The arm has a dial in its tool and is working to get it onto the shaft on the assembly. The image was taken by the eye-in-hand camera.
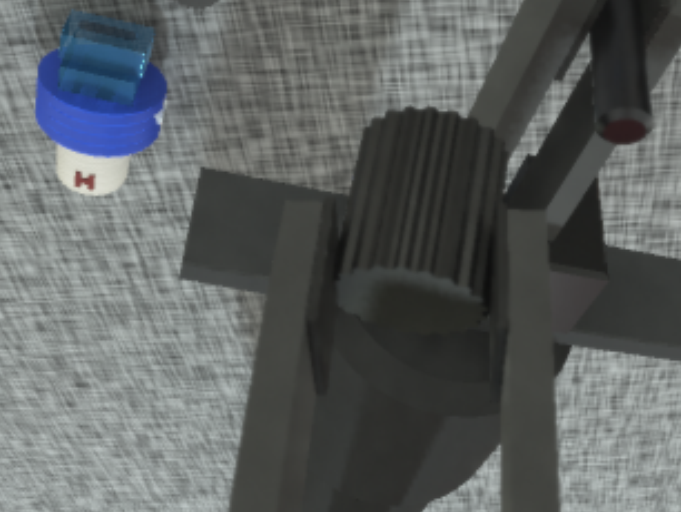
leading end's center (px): (435, 149)
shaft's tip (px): (624, 132)
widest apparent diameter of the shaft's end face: 43 px
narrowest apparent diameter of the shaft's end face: 26 px
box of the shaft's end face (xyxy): [603, 118, 646, 145]
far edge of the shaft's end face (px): (623, 145)
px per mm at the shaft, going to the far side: 4.6
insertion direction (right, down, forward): [0.02, -0.84, 0.54]
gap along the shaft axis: 1 mm
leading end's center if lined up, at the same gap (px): (625, 140)
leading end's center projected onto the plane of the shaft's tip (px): (435, 141)
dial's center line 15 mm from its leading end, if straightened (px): (429, 246)
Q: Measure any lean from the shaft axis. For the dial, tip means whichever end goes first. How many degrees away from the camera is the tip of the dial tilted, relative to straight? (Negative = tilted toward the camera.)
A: -3°
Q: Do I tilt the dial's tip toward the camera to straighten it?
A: No.
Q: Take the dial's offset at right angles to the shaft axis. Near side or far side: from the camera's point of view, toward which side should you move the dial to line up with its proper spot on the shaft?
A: Near side
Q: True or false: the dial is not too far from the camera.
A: False
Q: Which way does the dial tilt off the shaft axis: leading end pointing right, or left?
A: right
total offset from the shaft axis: 25 mm
